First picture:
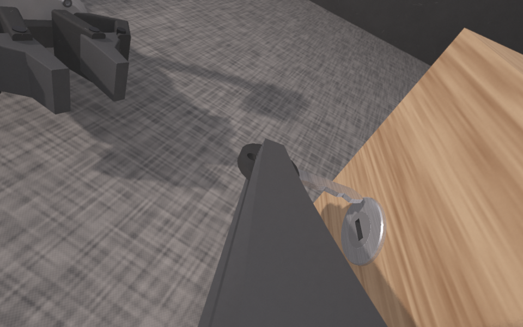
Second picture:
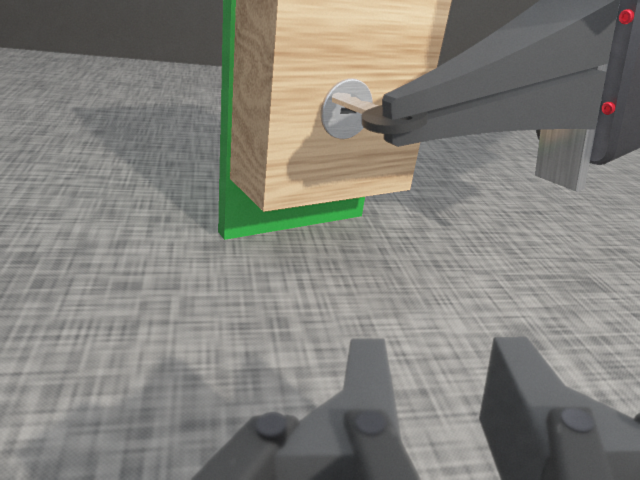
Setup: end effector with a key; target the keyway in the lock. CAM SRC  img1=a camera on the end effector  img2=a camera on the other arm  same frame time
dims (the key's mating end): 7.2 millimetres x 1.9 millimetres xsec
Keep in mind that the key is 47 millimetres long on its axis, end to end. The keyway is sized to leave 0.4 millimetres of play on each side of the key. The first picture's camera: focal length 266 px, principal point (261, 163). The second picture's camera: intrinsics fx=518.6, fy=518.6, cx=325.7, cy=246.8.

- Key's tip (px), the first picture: (360, 199)
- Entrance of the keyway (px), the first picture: (358, 229)
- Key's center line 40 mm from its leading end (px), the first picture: (260, 163)
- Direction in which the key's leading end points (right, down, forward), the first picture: [0.92, 0.33, 0.22]
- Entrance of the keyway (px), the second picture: (348, 110)
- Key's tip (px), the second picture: (335, 95)
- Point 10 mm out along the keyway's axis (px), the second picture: (362, 117)
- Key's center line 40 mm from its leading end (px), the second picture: (400, 120)
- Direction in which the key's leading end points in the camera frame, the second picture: [-0.52, -0.42, 0.74]
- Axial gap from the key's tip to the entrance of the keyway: 1.9 mm
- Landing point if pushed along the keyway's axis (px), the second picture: (333, 94)
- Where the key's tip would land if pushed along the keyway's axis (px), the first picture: (365, 200)

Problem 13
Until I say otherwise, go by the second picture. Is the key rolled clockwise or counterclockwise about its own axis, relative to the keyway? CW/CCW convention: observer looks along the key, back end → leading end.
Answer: Counterclockwise

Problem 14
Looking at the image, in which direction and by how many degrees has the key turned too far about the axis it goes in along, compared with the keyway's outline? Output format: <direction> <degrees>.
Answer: counterclockwise 13

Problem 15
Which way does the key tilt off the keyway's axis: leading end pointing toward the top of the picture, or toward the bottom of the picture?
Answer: Down

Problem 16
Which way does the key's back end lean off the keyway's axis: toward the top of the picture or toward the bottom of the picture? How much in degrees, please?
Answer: Up, 3°

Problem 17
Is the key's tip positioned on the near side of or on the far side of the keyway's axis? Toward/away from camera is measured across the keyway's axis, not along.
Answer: Near side

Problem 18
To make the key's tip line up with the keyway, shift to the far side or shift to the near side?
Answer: Far side

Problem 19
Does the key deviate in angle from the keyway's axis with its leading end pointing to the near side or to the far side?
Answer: Far side

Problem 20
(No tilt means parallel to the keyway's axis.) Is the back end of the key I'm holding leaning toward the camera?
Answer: Yes.
